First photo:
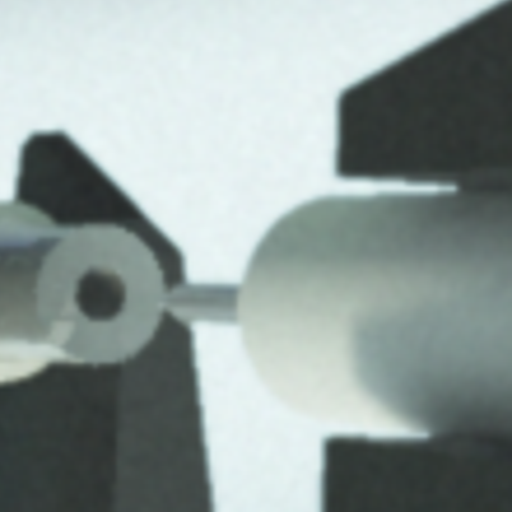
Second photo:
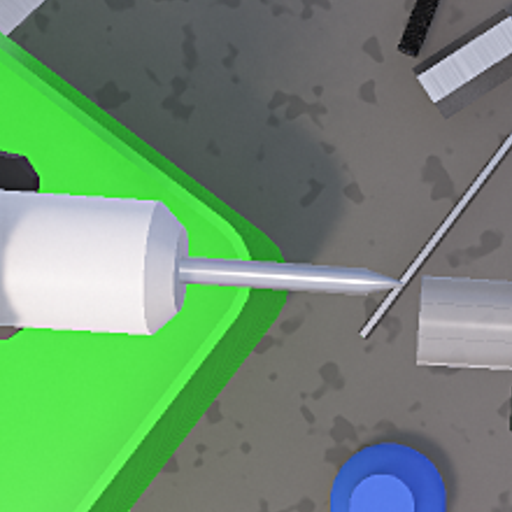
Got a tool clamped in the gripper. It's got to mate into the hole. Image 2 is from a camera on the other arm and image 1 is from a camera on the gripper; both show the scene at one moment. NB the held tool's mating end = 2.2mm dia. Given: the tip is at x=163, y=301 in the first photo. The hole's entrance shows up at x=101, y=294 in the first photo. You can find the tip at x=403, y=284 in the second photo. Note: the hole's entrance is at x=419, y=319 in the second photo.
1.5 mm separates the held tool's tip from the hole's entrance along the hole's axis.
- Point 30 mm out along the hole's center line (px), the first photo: x=367, y=305
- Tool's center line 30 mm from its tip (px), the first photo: x=443, y=312
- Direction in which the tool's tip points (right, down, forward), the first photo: [-0.49, -0.01, 0.87]
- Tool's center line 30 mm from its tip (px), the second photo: x=34, y=260
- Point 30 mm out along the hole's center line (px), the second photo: x=52, y=298
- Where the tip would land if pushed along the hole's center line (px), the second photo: x=421, y=285
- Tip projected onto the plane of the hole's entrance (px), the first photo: x=151, y=300

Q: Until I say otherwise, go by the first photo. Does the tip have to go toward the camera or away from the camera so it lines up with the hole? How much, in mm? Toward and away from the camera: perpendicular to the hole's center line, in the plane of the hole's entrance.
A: Toward, 3.0 mm

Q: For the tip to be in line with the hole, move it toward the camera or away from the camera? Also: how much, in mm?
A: Toward, 3.0 mm

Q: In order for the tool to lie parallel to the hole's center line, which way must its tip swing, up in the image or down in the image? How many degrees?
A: 0°

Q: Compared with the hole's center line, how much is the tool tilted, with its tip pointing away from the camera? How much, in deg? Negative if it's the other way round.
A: 0

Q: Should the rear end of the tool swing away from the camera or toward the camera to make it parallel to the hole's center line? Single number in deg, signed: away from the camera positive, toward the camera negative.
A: 0
